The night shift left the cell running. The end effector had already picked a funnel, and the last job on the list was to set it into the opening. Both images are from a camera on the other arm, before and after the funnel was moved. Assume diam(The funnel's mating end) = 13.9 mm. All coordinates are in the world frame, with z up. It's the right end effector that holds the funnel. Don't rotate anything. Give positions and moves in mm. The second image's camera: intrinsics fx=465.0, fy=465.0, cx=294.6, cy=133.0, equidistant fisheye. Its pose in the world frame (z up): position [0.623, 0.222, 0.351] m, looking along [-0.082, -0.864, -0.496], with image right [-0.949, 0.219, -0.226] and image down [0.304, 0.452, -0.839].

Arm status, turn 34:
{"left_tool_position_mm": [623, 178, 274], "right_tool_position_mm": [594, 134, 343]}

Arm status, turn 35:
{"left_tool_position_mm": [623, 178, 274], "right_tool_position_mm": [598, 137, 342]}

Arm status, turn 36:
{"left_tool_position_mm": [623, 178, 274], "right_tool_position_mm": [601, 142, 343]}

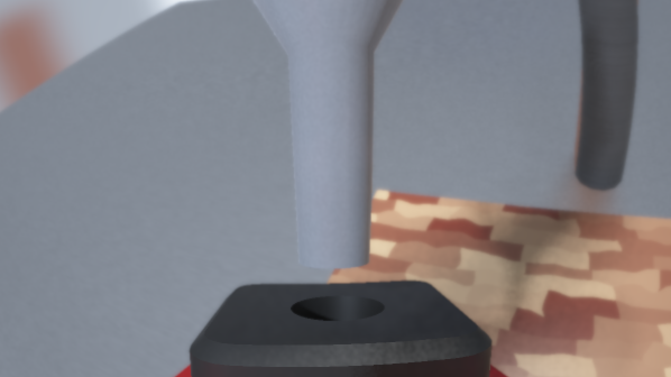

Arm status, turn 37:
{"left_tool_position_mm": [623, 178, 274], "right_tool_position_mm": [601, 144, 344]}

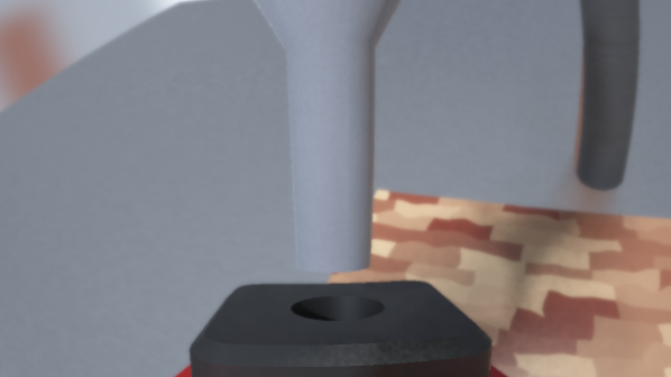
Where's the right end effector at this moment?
[601, 144, 344]

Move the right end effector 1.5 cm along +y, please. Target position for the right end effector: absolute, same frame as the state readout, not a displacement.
[601, 159, 344]
